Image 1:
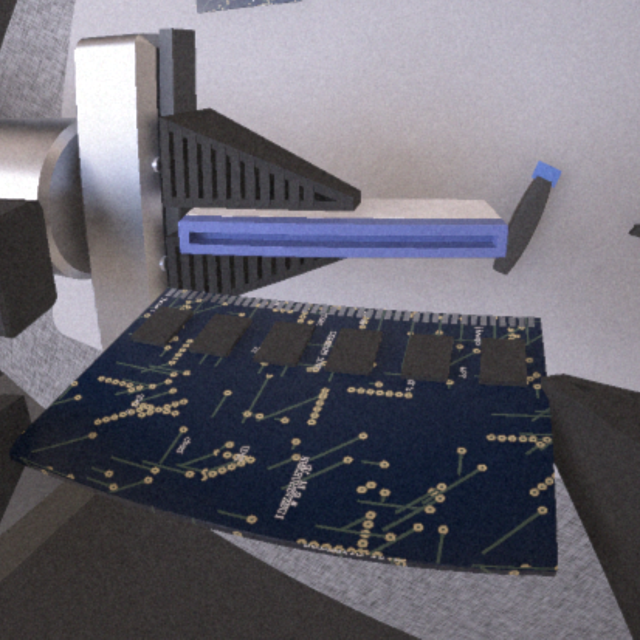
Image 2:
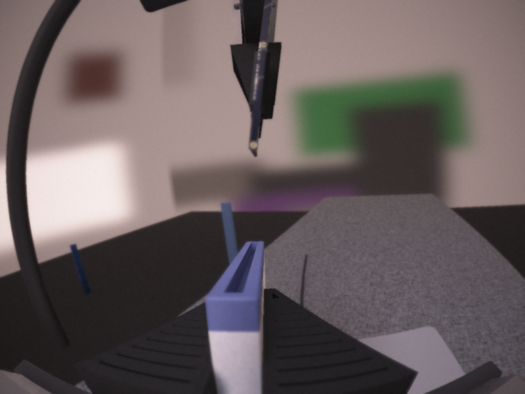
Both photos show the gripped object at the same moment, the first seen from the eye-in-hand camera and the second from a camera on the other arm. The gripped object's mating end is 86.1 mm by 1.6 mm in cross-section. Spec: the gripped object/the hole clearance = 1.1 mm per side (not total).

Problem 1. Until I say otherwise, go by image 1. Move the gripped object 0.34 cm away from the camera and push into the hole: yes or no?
No. That move goes the wrong way. Tilt the gripped object's tail end 12.3° right and 8.2° toward the camera, pivoting on its leading end. Roll it 2.5° clockwise, as seen from its tail end. Move the gripped object 0.34 cm toward the camera. Then push it straight in.
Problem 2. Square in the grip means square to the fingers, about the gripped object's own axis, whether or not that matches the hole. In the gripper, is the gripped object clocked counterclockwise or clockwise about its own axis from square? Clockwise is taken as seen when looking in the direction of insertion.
Counterclockwise
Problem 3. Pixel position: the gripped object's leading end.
[340, 308]
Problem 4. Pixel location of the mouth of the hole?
[342, 241]
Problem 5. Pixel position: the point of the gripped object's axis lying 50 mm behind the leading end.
[259, 476]
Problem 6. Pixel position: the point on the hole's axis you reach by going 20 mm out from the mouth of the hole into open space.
[341, 266]
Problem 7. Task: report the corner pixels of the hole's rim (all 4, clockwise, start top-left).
[189, 231], [497, 235], [496, 247], [189, 244]
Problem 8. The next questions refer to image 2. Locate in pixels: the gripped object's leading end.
[254, 154]
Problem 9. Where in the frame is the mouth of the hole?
[249, 255]
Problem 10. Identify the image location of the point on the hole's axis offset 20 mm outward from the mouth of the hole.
[247, 201]
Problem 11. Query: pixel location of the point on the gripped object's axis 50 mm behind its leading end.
[266, 36]
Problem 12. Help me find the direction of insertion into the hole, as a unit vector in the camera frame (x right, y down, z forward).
[0.04, 1.00, -0.08]
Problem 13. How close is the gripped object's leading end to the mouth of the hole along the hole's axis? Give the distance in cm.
3.74 cm
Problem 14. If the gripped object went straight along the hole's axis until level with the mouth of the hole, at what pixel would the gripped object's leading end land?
[258, 255]
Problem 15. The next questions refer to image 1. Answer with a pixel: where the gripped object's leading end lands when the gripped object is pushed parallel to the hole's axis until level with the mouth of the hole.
[343, 252]
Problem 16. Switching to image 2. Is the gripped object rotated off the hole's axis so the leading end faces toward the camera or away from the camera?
Away
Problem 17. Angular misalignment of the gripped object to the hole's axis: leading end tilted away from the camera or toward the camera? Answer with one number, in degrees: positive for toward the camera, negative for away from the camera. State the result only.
-13.1
